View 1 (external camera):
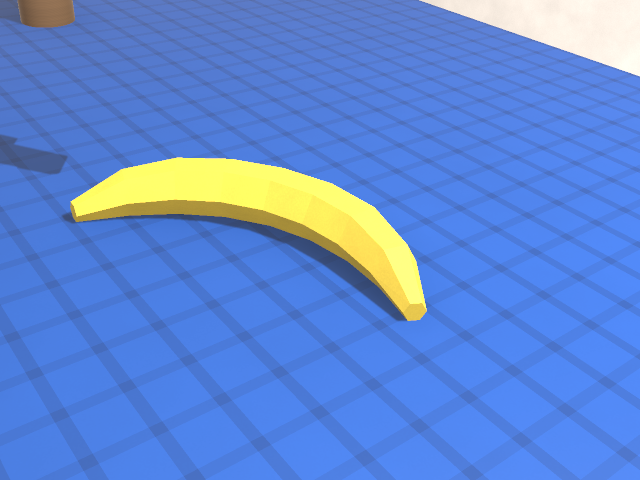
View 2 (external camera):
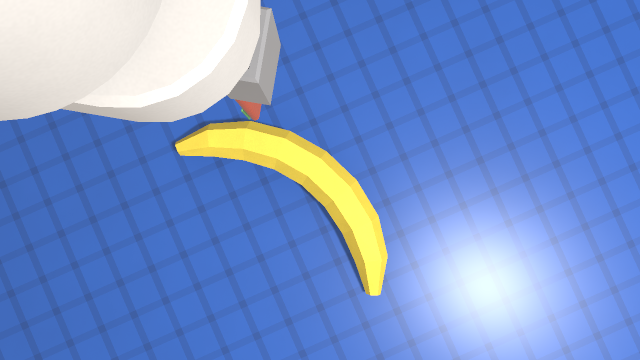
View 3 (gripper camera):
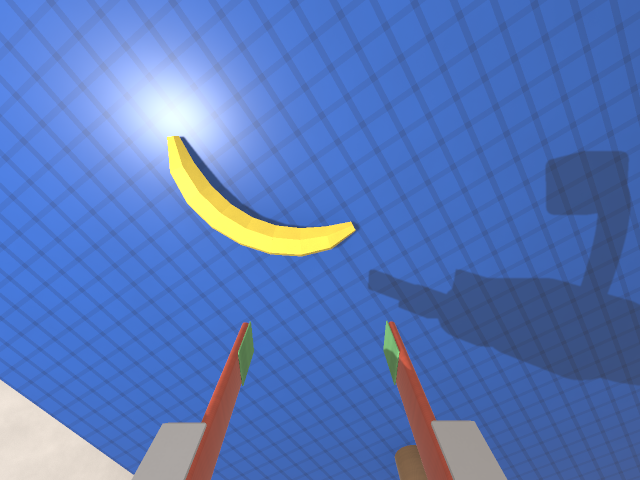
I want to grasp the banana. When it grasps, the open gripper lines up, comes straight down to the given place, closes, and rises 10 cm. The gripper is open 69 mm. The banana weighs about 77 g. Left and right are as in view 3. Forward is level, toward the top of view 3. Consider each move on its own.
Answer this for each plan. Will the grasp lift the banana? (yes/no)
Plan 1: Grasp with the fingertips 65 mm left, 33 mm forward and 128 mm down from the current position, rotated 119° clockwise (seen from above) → yes
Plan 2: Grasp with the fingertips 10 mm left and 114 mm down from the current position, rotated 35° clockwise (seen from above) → no
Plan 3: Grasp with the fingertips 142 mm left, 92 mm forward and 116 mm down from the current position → no
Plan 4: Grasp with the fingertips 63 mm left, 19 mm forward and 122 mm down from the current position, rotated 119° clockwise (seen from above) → yes
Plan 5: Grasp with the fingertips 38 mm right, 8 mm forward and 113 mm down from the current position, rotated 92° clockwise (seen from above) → no
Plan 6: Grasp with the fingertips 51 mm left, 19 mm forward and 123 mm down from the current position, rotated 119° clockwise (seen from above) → yes
